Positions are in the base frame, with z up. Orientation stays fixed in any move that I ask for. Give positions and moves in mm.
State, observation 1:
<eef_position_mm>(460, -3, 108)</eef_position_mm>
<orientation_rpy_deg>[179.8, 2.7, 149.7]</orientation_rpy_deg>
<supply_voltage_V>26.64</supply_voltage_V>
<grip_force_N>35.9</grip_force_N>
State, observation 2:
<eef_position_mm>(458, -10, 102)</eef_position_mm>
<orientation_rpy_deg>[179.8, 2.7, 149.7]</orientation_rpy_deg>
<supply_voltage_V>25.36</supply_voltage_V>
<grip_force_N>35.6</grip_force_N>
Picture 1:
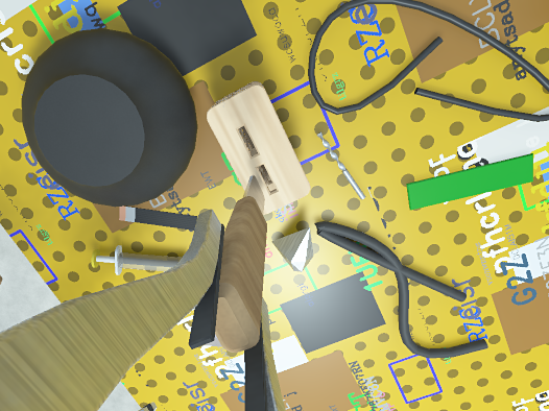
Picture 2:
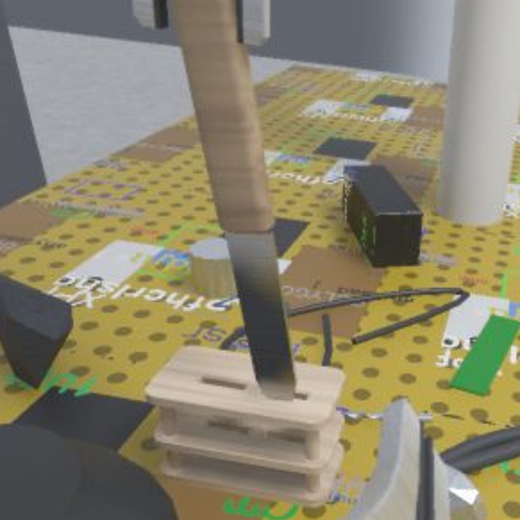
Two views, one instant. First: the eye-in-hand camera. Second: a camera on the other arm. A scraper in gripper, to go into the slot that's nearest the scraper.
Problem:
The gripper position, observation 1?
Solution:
(460, -3, 108)
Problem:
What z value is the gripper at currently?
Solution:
102 mm
